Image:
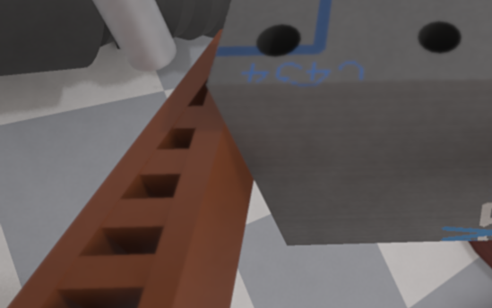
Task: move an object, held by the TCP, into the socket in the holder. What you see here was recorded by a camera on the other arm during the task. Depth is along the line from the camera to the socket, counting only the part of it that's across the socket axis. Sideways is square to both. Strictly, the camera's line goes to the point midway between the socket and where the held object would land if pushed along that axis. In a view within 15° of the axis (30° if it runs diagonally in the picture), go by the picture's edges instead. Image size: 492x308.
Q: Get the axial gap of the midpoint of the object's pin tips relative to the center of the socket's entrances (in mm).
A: 8 mm

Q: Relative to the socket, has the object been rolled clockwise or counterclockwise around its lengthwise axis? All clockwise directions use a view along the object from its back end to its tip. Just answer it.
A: Counterclockwise

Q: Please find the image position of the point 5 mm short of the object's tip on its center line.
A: (21, 35)

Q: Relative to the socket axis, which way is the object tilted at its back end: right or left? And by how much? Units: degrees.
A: Right, 2°

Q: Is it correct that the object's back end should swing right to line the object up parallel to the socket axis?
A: No

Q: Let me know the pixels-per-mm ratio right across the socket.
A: 8.3

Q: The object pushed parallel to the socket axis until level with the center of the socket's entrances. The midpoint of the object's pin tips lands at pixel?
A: (85, 115)

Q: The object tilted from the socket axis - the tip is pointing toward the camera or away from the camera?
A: Away

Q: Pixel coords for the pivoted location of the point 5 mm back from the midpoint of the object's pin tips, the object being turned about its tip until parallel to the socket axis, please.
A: (19, 34)

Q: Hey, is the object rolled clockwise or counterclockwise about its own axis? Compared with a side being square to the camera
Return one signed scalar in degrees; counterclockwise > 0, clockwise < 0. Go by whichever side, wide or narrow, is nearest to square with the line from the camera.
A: -33

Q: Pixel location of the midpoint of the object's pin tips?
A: (48, 70)

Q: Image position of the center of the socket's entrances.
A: (359, 38)
